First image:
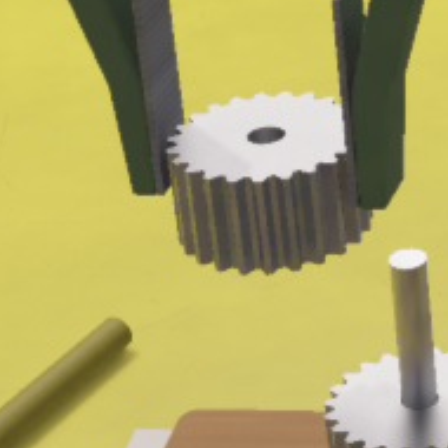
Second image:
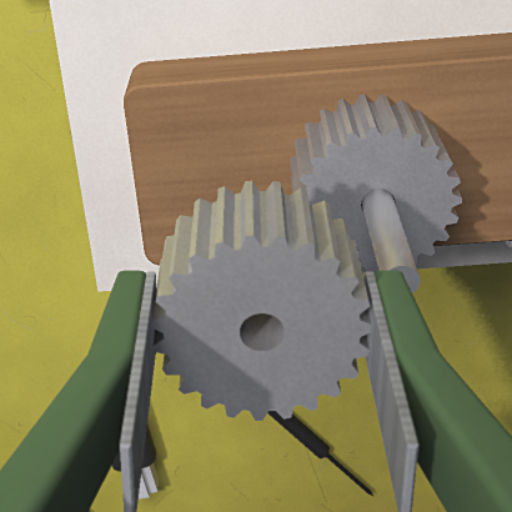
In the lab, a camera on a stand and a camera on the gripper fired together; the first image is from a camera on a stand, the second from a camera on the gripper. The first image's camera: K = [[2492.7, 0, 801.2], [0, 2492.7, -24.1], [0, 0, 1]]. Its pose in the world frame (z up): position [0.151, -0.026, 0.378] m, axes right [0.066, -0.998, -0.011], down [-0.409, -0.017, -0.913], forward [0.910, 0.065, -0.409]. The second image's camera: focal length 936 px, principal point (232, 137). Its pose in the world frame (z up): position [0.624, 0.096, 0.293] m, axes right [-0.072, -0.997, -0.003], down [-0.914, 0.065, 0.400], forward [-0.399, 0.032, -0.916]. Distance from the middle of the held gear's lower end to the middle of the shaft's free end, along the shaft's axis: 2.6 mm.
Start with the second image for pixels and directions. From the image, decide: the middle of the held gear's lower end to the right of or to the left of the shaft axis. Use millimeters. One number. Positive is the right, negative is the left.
-24
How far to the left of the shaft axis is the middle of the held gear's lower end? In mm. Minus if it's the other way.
24
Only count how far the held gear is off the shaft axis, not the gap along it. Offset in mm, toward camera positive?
9 mm
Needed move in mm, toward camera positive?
-9 mm
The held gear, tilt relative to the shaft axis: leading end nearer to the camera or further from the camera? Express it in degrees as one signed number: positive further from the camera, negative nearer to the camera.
0.3
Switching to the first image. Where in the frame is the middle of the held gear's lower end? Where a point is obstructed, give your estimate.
(276, 226)
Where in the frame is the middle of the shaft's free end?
(407, 258)
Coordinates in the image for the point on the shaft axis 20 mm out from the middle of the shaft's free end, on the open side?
(398, 160)
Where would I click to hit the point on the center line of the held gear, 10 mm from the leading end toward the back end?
(271, 177)
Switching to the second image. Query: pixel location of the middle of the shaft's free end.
(401, 281)
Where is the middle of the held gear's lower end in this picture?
(259, 269)
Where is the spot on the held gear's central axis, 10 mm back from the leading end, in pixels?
(260, 301)
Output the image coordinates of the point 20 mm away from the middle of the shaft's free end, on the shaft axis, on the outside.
(421, 349)
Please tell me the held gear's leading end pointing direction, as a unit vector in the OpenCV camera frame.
[0.01, -0.40, 0.92]
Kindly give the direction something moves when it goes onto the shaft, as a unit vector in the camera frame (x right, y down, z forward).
[0.00, -0.40, 0.92]
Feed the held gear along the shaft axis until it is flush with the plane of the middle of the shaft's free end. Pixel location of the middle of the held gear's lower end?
(259, 262)
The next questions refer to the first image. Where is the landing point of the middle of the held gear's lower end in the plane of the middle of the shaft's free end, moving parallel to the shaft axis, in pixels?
(278, 239)
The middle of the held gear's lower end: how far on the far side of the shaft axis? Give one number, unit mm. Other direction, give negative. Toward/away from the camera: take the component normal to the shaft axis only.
13
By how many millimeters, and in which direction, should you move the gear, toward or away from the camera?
13 mm toward the camera
